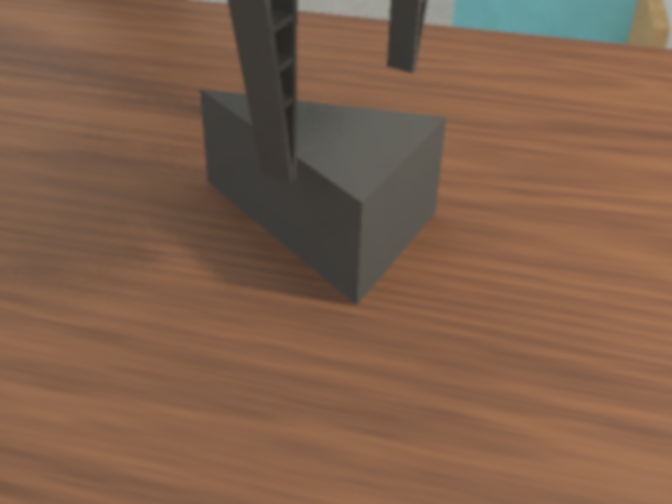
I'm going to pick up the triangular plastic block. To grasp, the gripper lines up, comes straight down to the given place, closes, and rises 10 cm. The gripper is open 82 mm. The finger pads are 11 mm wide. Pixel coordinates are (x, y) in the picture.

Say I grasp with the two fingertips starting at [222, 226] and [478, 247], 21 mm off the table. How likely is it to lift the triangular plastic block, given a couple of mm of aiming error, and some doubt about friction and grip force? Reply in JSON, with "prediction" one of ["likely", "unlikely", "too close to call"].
{"prediction": "too close to call"}
